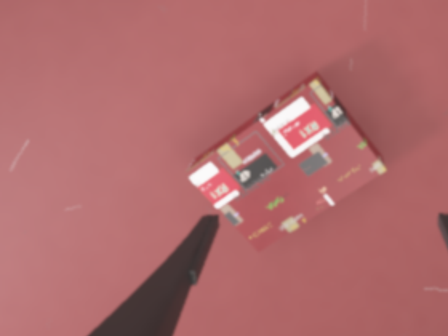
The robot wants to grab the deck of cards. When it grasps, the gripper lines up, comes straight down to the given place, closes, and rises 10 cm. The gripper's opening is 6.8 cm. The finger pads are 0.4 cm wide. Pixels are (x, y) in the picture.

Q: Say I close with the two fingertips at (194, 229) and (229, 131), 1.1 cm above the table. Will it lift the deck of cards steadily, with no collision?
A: No
